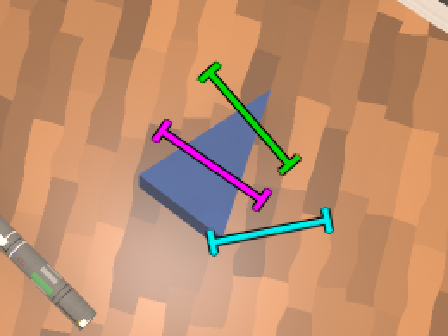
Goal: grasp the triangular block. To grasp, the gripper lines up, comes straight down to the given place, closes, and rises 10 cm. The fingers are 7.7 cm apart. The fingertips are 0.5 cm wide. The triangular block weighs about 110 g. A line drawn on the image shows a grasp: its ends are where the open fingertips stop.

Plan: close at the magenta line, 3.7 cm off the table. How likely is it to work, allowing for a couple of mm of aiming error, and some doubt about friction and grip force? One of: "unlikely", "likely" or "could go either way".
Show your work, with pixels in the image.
Open fingertips: (161, 130) and (261, 199)
Way in: clear.
The fingers overlap it by 0.4 cm from their tips.
Width at the pads: 4.3 cm
Once gripped, the pads press on it about 20° from head-on.
Weight: about 110 g
Center of mass: (208, 173), 0.2 cm horizontally from the middle of where it's gripped
The pads can hold that.
Answer: likely
